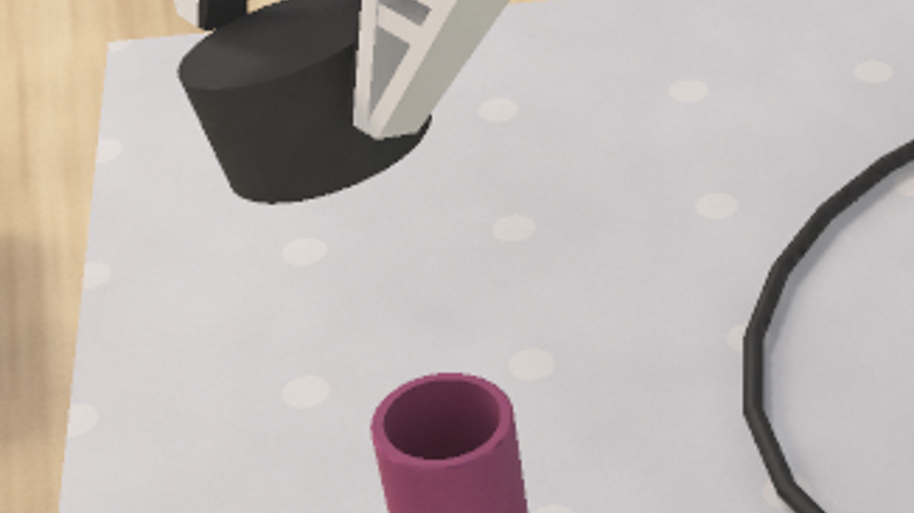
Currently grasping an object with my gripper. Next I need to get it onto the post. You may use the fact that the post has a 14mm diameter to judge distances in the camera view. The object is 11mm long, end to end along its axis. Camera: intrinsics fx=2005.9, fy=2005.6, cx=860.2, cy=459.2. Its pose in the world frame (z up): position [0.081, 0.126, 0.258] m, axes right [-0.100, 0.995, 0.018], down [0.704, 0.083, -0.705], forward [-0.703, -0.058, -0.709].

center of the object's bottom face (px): [332, 150]
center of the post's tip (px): [442, 418]
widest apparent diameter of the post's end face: 144 px
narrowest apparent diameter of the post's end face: 96 px
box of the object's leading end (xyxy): [231, 99, 431, 205]
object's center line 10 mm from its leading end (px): [287, 47]
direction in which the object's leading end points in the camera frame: [0.23, 0.79, 0.57]
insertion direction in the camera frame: [-0.02, 0.71, 0.71]
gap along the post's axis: 32.4 mm
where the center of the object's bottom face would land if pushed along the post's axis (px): [387, 417]

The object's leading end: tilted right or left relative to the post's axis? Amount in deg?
right, 11 degrees

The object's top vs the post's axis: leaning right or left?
left

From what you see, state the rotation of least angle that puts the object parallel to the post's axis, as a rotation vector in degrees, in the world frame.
[-15, 8, 0]

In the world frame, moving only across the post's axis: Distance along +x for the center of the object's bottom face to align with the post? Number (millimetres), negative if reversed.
-0.4

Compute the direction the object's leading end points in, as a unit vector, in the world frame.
[0.13, 0.26, -0.96]

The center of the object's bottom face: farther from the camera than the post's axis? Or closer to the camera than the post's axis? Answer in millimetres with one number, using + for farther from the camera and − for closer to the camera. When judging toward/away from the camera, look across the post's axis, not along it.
1.6

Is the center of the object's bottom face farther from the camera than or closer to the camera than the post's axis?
farther

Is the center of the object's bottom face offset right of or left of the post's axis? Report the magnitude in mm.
left, 5.2 mm

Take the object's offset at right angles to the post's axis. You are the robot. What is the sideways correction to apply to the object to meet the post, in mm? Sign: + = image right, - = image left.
+5.2 mm

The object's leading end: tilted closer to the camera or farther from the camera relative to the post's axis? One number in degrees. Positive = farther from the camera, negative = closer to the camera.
-13

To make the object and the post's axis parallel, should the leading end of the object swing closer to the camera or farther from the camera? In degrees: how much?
farther, 13 degrees
